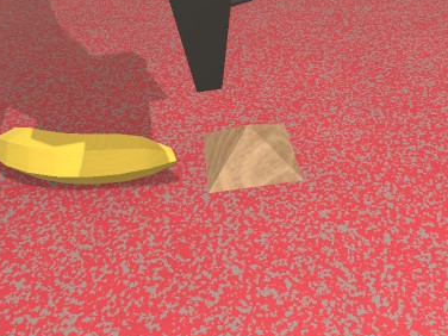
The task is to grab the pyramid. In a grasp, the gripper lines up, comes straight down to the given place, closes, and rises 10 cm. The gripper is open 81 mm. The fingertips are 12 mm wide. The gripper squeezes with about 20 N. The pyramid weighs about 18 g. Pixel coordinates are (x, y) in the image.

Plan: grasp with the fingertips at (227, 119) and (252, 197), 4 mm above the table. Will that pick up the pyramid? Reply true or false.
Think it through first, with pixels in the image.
Way in: clear.
The fingers overlap it by 20 mm from their tips.
They meet a corner or a slope.
That's too steep for friction to hold.
Answer: false
